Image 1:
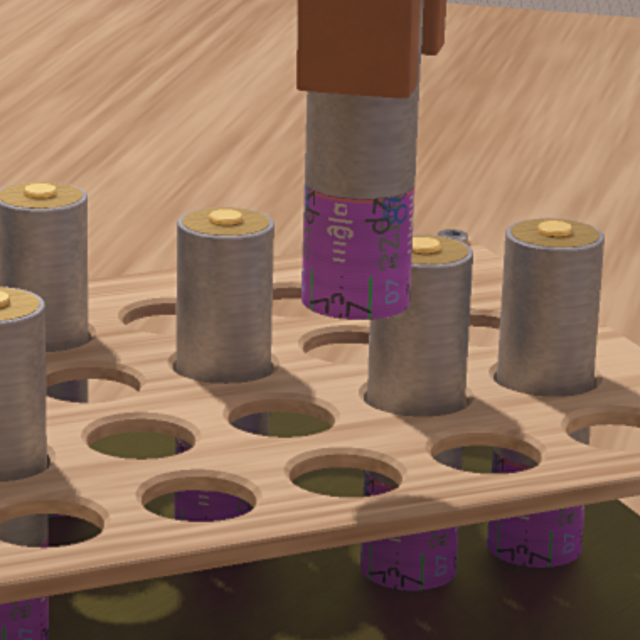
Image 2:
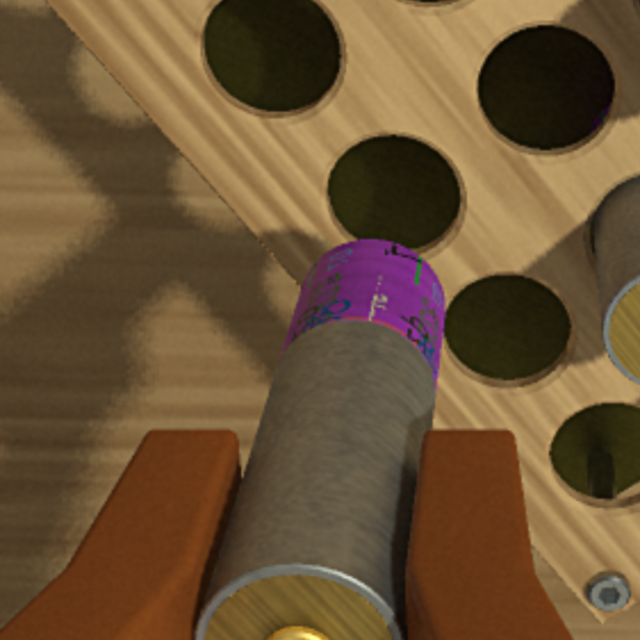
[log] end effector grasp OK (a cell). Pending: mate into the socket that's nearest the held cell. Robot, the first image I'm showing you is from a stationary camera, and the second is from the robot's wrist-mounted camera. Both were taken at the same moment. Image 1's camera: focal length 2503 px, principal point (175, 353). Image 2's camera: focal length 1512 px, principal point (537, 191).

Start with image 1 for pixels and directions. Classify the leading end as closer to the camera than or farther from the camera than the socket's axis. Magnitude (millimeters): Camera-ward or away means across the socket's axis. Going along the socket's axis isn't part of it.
0.1 mm farther
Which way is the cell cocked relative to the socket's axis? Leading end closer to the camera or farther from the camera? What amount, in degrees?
0 degrees
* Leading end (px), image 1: (355, 302)
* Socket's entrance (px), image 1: (345, 471)
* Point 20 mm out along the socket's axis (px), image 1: (349, 364)
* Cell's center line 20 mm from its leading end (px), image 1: (359, 189)
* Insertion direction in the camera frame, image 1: [-0.01, 0.93, 0.36]
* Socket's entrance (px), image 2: (392, 200)
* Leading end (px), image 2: (373, 303)
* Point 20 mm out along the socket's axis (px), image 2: (379, 261)
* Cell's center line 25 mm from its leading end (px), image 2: (351, 408)
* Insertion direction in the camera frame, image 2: [0.00, -0.40, 0.92]
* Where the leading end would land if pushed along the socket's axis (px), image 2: (394, 203)
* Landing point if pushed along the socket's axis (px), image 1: (349, 471)
